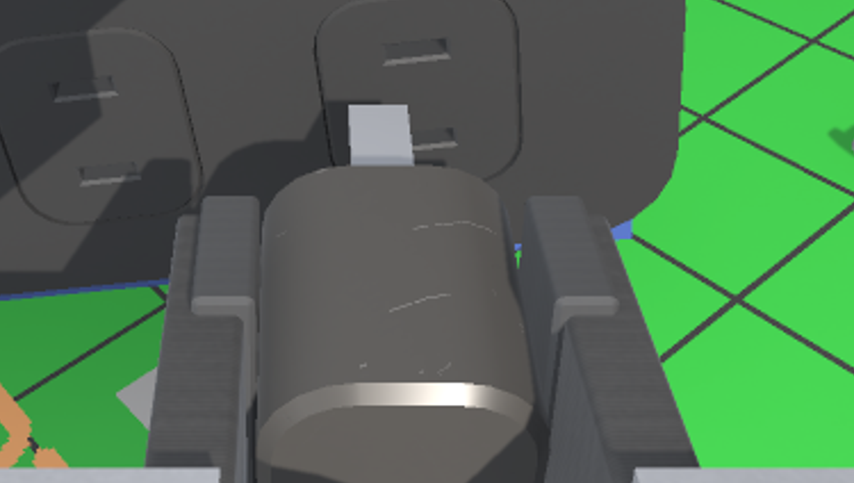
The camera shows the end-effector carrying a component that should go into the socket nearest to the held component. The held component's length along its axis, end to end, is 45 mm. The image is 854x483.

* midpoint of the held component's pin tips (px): (375, 153)
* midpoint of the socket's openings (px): (420, 96)
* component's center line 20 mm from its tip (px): (385, 280)
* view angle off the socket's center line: 37°
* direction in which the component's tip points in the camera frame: [0.00, -0.63, 0.78]

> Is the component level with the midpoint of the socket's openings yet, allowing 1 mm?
no
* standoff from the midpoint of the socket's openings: 7 mm
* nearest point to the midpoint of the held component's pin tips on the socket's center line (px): (425, 133)
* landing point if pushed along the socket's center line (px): (372, 116)

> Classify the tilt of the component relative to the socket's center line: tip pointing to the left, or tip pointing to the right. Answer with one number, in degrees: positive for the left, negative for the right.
0

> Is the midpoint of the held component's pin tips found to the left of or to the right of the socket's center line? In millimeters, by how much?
left, 6 mm

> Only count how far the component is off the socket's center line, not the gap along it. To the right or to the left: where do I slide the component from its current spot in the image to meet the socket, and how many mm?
To the right, 6 mm

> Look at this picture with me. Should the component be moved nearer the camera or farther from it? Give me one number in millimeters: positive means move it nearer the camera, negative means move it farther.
+2 mm

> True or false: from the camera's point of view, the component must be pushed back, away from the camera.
False

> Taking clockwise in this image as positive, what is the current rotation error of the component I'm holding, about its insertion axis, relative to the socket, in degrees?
+8°
